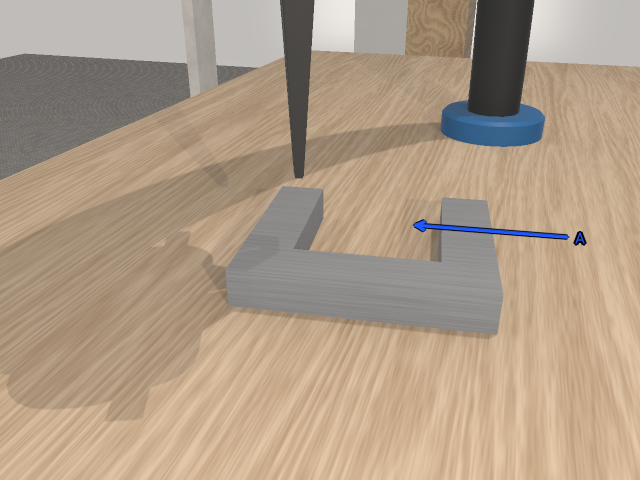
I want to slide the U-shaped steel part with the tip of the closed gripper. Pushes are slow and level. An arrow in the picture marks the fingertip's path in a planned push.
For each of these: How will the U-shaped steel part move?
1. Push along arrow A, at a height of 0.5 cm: It slides, and turns counterclockwise by about 20° (seen from above).
